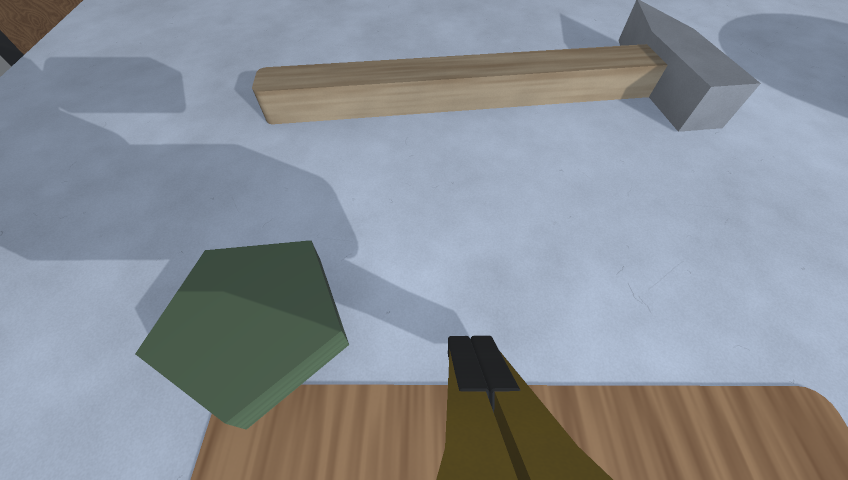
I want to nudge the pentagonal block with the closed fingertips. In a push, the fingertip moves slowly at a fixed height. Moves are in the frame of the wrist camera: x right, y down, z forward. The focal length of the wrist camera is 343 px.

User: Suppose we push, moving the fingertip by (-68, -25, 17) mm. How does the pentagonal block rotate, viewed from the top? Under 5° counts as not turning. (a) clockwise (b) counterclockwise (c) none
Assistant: b

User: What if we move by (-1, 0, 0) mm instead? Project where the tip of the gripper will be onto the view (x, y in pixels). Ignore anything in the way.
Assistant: (468, 345)

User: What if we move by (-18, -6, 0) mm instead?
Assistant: (421, 329)

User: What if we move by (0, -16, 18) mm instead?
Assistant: (464, 294)
